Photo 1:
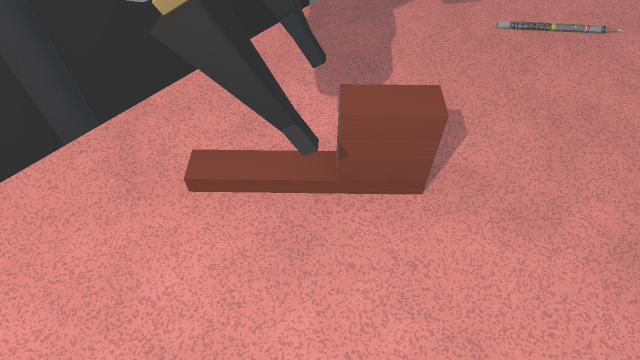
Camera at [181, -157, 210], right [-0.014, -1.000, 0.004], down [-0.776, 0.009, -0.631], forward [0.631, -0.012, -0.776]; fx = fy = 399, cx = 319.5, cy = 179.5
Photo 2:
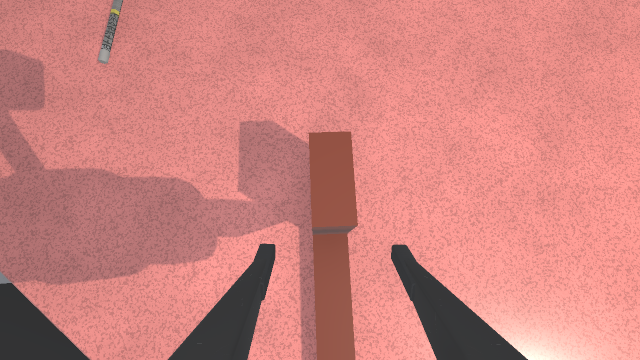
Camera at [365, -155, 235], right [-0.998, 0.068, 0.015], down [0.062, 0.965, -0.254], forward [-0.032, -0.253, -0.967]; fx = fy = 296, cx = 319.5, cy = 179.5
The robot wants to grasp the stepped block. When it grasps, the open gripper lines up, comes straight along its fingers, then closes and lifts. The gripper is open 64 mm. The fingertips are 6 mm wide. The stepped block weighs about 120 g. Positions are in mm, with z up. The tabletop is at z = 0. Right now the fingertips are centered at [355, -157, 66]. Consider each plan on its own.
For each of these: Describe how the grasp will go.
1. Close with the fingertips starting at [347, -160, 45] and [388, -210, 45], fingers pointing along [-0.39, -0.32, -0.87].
A finger catches its edge, and pushes it aside.
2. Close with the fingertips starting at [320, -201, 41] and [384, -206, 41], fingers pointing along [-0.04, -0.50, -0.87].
It's held firmly, and lifts cleanly.
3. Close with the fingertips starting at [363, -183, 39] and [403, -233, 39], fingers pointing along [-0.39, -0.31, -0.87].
A finger hits the stepped block on the way in.
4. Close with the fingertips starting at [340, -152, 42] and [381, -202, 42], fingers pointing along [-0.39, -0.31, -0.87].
It slips out as the fingers close.
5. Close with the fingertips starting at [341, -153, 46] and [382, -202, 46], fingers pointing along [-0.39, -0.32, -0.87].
It slips out as the fingers close.
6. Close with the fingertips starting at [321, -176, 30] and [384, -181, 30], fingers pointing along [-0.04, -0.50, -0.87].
It's held firmly, and lifts cleanly.
